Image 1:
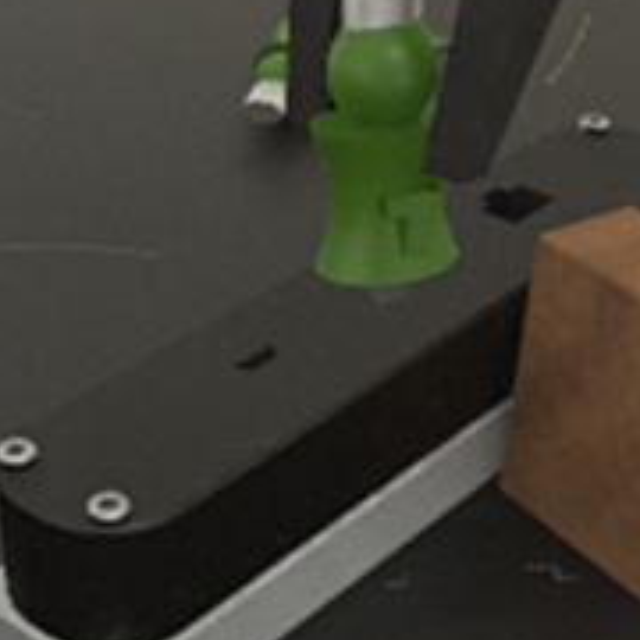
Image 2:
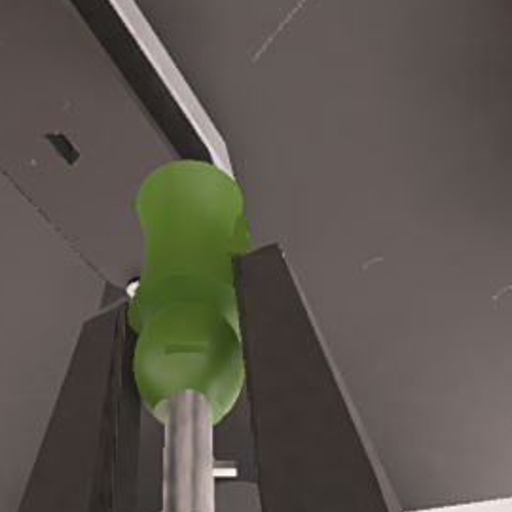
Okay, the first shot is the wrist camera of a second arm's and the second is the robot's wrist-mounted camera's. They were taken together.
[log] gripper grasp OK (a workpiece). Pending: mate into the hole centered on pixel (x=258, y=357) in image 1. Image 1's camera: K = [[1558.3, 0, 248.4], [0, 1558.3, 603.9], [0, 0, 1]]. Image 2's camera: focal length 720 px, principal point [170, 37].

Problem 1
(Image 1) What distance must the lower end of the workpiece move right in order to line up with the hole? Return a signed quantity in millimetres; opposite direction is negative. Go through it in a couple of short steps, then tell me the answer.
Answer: Tip at [387, 299], hole at [258, 357]
Gap along the axis ≈ 17.2 mm
Pushed straight in, it lands at [376, 417]
Its miss has a component of 120.8 px right
Scale that way ≈ 7.62 px/mm
Offset = 120.8 / 7.62 = 15.9 mm
Answer: -15.9
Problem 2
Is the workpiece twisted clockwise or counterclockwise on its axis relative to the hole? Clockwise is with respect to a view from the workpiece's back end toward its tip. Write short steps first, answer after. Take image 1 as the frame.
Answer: Across its tip, its midline runs from [368, 303] to [406, 294]
Matched to the hole, that would run from [374, 306] to [400, 291]
So it's rolled about 24° clockwise
Answer: Clockwise
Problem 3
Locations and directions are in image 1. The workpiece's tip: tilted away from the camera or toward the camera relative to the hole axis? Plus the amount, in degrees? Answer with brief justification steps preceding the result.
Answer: If it were straight, the workpiece would be seen about 60° from end-on
It's seen about 66° from end-on
Its back end leans 66 - 60 = 6° away from the camera, so its tip points toward the camera
Answer: 6 degrees toward
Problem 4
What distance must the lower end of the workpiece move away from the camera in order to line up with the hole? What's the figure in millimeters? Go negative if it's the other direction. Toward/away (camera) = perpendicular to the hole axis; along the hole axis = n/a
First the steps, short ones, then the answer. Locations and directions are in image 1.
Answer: Image 1: tip at [387, 299], hole at [258, 357]
Image 2: tip at [189, 177], hole at [64, 148]
Let g be the gap along the axis, d the offset away from image 1's camera, and s the offset to the right in image 1
s ≈ 15.8 mm
In image 1 it looks 7.5 mm out along the axis: 0.85 g + 0.53 d - 0.02 s = 7.5
In image 2 it looks 17.5 mm across the axis (right is positive): -0.94 d + 0.35 s = 17.5
Solving: g = 17.1 mm, d = -12.7 mm
Answer: +12.7
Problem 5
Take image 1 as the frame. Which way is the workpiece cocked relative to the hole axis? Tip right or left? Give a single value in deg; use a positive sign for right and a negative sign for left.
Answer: +6
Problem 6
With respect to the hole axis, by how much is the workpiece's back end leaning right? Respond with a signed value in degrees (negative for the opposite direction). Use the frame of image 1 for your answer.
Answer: -6
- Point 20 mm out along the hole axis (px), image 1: [263, 221]
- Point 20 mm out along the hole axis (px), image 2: [62, 245]
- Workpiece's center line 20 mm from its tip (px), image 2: [189, 304]
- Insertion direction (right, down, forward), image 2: [-0.11, -0.56, 0.82]
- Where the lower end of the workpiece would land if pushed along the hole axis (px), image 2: [175, 100]
